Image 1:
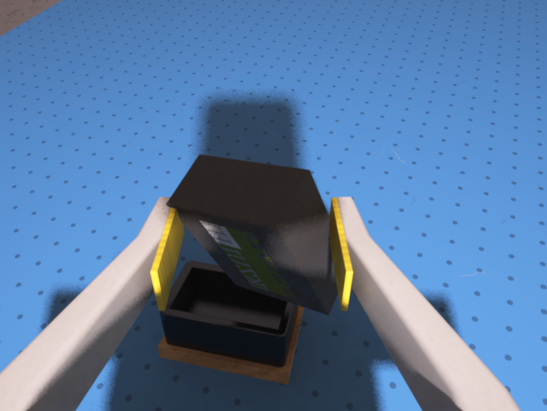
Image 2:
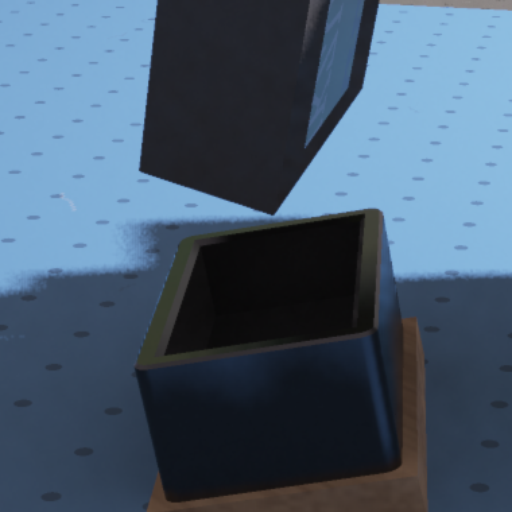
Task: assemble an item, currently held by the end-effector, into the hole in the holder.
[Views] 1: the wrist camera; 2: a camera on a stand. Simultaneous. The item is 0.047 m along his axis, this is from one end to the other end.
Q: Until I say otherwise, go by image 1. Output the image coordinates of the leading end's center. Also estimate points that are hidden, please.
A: (291, 276)

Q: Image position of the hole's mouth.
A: (231, 294)

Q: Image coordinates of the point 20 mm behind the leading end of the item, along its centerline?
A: (270, 243)

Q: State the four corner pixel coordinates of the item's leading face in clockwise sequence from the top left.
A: (260, 243), (348, 266), (328, 314), (238, 284)

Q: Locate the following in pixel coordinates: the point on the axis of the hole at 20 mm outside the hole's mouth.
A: (228, 250)

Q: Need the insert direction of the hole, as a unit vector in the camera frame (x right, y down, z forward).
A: [0.00, 0.80, 0.59]

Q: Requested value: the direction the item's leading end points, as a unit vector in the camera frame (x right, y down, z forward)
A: [0.34, 0.57, 0.74]

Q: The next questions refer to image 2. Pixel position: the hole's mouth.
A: (268, 279)

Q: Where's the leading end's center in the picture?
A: (256, 130)

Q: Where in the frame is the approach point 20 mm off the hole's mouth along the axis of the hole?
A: (235, 118)

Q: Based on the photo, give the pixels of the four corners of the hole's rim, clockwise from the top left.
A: (199, 240), (359, 215), (350, 325), (161, 354)

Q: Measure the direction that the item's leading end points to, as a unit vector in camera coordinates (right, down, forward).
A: [-0.17, 0.78, 0.60]

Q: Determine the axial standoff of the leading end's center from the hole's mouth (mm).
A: 13

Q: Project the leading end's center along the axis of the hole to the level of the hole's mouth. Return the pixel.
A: (275, 224)

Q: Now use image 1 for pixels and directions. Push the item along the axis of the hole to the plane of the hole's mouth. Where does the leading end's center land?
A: (290, 303)

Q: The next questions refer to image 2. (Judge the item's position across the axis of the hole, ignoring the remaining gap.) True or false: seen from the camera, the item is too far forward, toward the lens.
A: False

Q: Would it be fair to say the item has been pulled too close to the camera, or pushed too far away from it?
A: pushed

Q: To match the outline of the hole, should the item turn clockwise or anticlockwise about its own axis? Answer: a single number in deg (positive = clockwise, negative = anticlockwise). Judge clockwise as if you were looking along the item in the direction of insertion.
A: -17

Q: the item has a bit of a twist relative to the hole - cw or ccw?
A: cw

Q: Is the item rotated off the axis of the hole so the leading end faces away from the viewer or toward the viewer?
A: Away

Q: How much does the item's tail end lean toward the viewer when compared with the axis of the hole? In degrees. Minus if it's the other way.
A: +19

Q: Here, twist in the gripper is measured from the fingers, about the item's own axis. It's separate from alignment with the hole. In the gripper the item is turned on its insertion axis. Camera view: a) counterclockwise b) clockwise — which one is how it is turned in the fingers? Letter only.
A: b

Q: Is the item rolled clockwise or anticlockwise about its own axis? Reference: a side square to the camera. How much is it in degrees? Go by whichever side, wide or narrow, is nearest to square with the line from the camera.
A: 16° clockwise

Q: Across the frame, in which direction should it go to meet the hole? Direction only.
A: left

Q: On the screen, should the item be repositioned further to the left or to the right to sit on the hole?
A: It should be repositioned further to the left.

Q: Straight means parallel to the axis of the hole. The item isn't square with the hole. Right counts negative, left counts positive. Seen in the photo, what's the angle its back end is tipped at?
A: -17°

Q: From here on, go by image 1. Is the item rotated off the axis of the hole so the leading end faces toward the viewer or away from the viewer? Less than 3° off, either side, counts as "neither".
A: Away

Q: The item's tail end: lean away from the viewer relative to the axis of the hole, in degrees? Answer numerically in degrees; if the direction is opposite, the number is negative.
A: -15

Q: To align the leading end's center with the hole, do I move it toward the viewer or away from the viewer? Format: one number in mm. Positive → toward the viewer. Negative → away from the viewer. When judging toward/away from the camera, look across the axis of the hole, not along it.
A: -5
